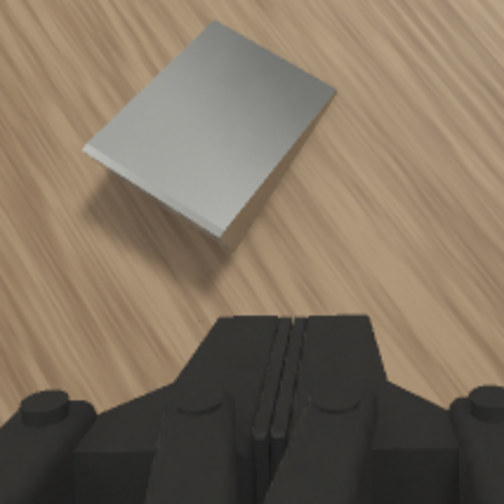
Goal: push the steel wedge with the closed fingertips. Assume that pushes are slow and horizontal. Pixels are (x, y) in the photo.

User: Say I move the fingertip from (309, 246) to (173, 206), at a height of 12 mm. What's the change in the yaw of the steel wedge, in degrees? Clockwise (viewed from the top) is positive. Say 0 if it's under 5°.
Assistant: 46
